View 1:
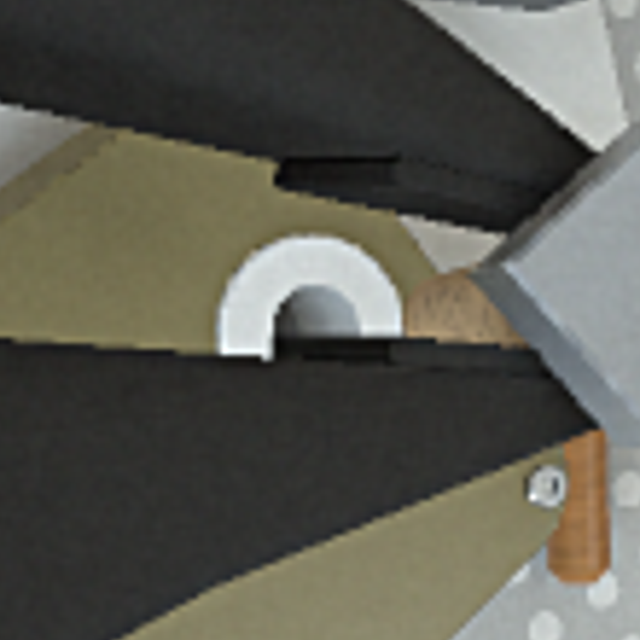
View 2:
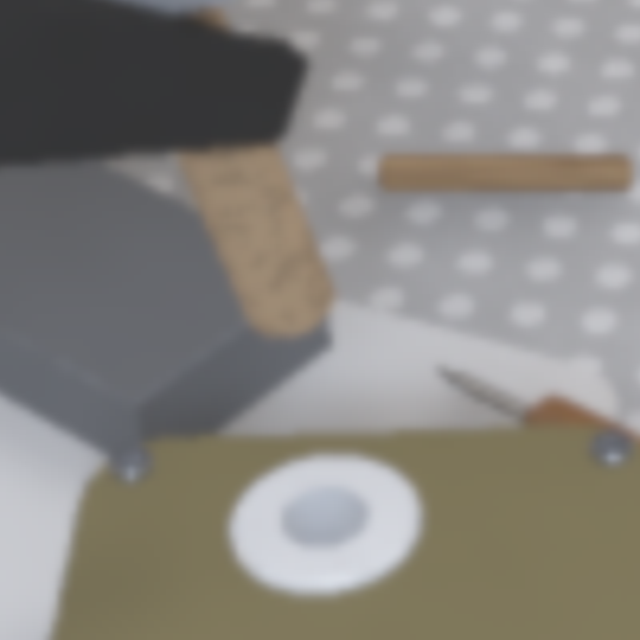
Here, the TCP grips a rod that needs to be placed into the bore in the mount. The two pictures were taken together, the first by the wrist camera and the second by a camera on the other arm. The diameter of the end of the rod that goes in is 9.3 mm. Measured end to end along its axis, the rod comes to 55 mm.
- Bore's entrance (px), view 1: [316, 330]
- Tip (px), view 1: [451, 322]
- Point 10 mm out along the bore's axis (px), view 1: [357, 327]
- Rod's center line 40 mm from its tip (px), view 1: [598, 290]
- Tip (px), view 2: [291, 302]
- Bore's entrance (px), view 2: [325, 517]
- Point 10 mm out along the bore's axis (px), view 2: [313, 449]
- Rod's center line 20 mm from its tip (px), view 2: [231, 162]
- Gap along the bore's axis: 30 mm
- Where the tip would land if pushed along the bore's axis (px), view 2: [326, 516]
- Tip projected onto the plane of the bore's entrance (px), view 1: [318, 331]
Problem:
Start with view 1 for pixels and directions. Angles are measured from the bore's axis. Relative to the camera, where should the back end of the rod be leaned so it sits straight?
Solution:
Away from the camera
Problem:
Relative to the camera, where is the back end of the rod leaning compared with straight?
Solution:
Toward the camera
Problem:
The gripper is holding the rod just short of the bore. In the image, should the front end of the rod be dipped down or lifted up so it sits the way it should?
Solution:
up
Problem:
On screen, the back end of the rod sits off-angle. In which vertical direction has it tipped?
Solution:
Up
